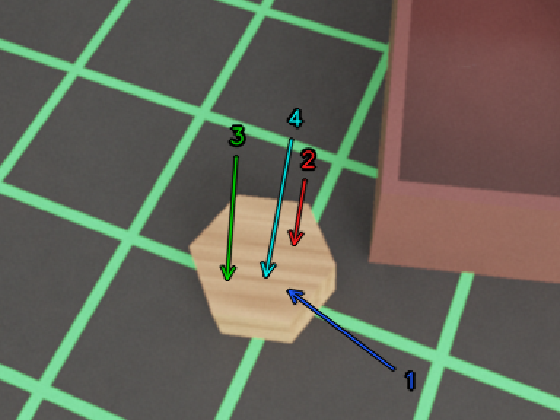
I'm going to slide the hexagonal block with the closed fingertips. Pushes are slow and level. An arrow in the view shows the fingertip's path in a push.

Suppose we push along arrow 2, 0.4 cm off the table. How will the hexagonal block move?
It slides, and turns clockwise by about 10° (seen from above).
